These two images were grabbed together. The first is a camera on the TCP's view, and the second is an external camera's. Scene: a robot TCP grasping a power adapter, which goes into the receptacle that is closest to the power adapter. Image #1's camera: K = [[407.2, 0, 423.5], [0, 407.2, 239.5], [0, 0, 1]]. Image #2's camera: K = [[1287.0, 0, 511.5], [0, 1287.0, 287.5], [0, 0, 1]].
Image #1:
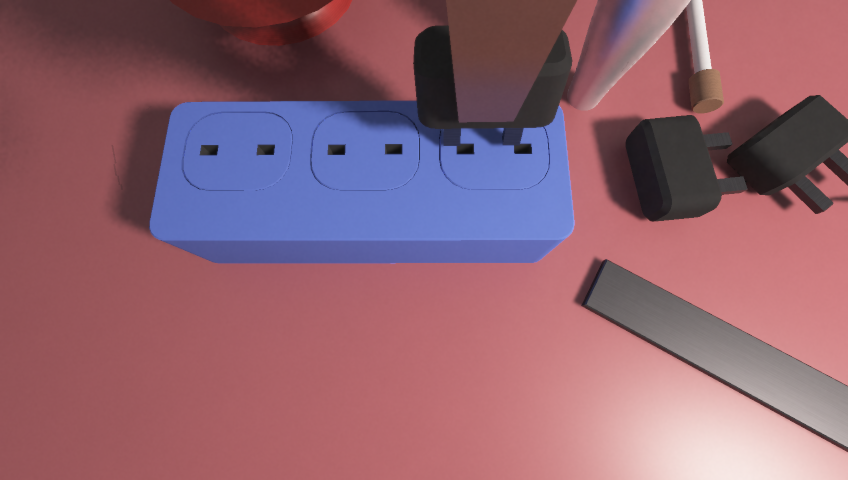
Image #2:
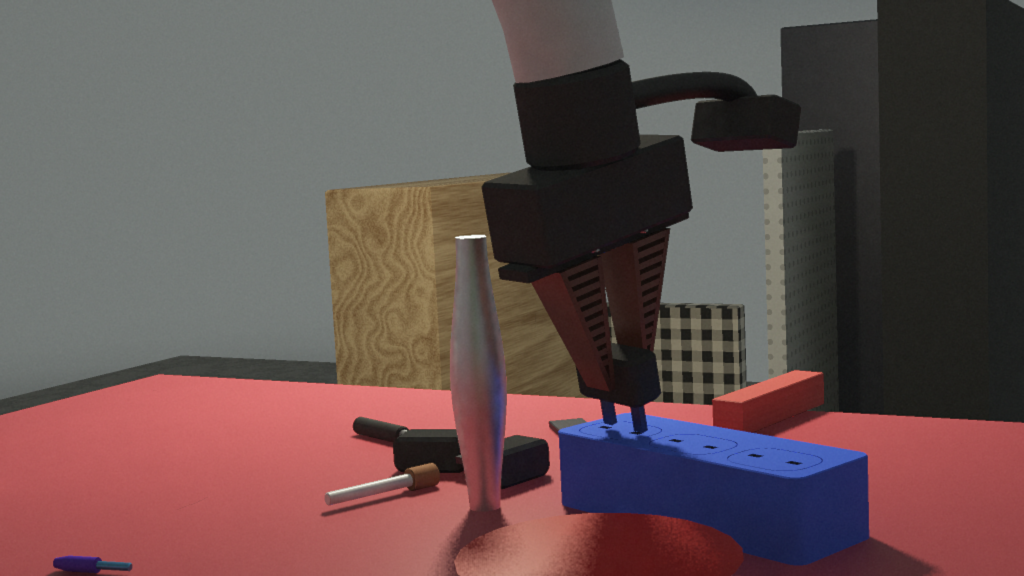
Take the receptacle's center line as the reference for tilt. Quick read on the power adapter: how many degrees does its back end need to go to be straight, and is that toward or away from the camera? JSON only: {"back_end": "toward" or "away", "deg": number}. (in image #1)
{"back_end": "toward", "deg": 10}
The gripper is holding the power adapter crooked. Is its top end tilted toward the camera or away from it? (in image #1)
away
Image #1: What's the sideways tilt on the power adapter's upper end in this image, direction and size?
Left, 5°
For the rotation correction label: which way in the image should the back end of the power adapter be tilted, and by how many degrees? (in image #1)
Right, 5°
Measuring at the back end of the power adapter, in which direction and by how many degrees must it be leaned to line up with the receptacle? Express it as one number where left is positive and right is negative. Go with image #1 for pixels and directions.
-5°
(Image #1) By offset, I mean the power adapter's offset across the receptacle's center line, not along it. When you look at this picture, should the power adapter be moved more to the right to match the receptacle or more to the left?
right
